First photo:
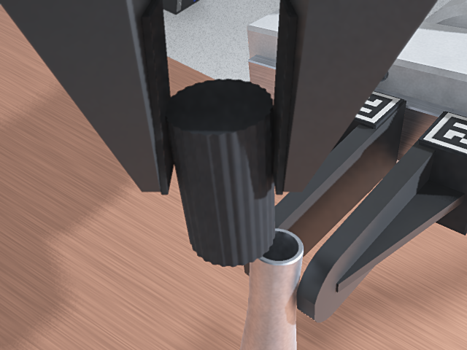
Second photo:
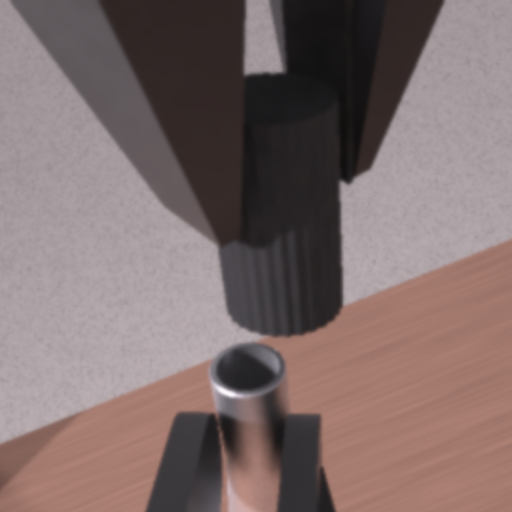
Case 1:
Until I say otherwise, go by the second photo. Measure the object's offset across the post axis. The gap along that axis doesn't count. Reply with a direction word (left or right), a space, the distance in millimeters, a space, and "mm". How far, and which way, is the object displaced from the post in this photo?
right 6.3 mm

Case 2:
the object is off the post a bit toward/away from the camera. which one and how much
away, 6.8 mm

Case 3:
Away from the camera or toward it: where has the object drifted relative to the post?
Away from it

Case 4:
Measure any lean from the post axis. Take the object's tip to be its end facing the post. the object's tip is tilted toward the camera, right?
yes

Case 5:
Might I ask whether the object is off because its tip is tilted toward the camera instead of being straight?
Yes
